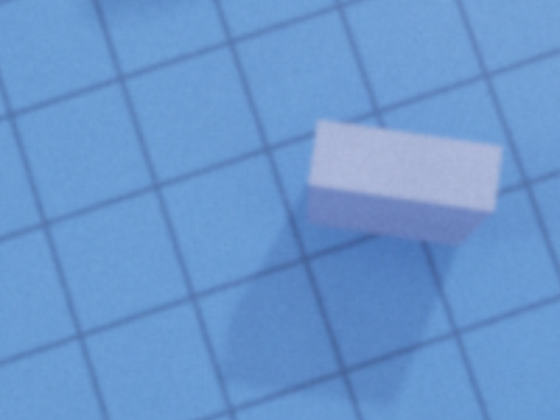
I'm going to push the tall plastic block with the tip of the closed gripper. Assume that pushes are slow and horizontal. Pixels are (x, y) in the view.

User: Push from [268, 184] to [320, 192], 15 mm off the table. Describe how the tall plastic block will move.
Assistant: It slides along with almost no turn.

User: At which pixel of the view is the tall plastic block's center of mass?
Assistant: [395, 188]

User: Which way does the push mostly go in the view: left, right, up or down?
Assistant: right
